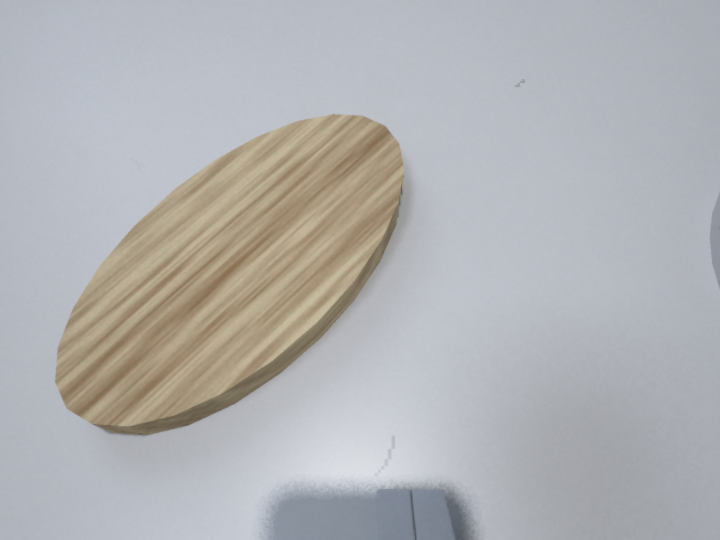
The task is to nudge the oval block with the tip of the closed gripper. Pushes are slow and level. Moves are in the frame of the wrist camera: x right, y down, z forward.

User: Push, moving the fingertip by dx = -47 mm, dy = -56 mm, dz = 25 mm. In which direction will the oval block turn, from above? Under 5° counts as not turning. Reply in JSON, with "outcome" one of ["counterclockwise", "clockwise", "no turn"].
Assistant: {"outcome": "clockwise"}
